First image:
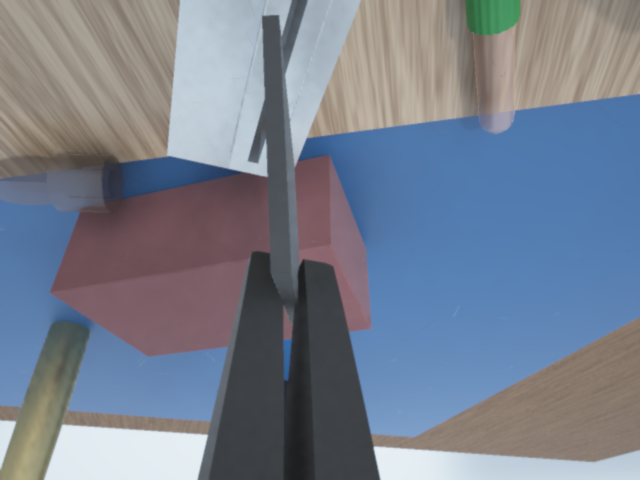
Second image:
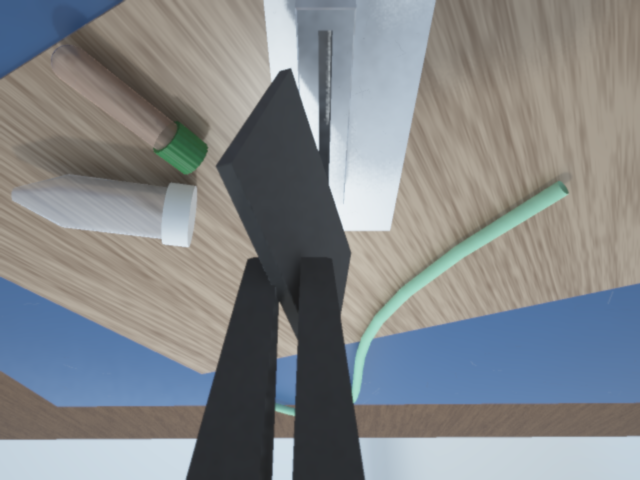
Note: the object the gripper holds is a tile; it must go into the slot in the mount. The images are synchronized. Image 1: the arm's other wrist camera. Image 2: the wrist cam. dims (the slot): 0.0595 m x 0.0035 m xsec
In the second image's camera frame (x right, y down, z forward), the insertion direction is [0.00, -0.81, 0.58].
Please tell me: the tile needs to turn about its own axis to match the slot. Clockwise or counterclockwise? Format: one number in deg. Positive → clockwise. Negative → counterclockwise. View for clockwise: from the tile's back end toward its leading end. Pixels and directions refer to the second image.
18
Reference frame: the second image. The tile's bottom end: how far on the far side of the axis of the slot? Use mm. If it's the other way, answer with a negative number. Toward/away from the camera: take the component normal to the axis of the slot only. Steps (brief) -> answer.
The second image: leading end at (319, 172), slot at (324, 127)
The first image: leading end at (281, 106), slot at (274, 86)
Let g be the gap along the axis, d the offset away from the second image's camera, and s the offset to the right in the second image
s ≈ -1.4 mm
In the second image it looks 12.3 mm out along the axis: 0.66 g + 0.75 d + 0.01 s = 12.3
In the first image it looks 4.4 mm out along the axis: 0.6 g - 0.79 d - 0.12 s = 4.4
Solving: g = 13.3 mm, d = 4.7 mm
Final answer: 4.7
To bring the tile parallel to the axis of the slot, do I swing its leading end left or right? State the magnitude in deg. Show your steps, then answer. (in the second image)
Leading end at (319, 172)
30 mm back along its center line: (299, 236)
If it were straight, that would be at (319, 261)
The difference has a component of 19.6 px left
At about 4.2 px/mm, that's 19.6 / 4.2 = 4.7 mm
Its back end leans asin(4.7 / 30) = 9° that way, so its leading end points right
Final answer: left, 9 degrees
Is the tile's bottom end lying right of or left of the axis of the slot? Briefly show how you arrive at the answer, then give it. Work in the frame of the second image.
Leading end at (319, 172), slot at (324, 127)
Gap along the axis ≈ 13.3 mm
Pushed straight in, it lands at (319, 139)
Its miss has a component of 4.7 px left
Scale that way ≈ 3.41 px/mm
Offset = 4.7 / 3.41 = 1.4 mm
Final answer: left
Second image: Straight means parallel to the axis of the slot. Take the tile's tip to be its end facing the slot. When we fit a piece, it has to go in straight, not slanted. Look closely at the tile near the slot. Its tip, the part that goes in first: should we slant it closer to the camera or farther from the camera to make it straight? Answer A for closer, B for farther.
A
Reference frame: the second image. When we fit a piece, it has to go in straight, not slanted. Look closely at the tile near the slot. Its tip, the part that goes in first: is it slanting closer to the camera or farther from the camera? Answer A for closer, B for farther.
B
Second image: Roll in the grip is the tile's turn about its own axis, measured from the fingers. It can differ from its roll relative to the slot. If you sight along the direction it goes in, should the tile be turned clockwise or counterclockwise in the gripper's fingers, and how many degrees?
Clockwise, 17 degrees
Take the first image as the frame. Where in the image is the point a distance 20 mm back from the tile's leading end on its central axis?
(285, 182)
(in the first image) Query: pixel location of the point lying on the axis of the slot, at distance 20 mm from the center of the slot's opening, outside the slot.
(270, 138)
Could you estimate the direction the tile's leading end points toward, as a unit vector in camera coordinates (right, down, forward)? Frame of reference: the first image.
[-0.06, -0.95, 0.30]
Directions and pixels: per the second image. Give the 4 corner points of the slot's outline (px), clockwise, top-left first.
(318, 30), (332, 30), (329, 195), (318, 195)
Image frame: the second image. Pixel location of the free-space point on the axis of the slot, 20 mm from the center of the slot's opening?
(324, 178)
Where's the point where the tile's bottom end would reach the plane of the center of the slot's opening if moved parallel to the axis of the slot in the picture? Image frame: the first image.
(284, 72)
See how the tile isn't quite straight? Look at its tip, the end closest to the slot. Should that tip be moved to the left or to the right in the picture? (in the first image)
Right
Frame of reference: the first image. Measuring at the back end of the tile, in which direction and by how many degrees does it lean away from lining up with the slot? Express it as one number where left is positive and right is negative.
-6°
